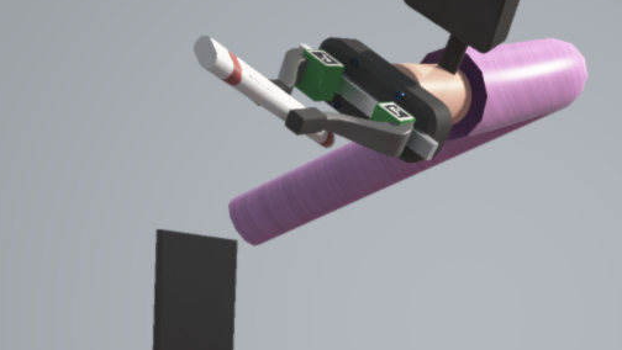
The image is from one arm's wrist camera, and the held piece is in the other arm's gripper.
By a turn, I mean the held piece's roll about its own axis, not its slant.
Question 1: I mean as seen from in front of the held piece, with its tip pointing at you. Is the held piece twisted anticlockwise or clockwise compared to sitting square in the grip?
Clockwise
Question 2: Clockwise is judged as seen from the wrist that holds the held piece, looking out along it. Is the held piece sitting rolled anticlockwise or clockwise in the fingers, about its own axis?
Anticlockwise
